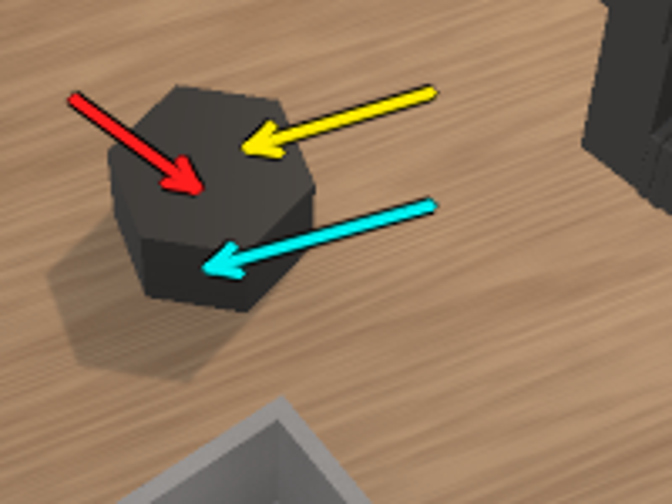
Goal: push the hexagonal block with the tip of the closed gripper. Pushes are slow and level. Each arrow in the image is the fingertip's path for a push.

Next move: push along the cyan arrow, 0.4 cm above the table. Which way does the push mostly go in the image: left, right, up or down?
left

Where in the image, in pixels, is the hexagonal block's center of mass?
(212, 199)

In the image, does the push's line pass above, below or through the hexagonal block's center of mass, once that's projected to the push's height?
Below it

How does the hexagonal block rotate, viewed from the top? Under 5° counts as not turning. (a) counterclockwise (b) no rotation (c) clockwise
c
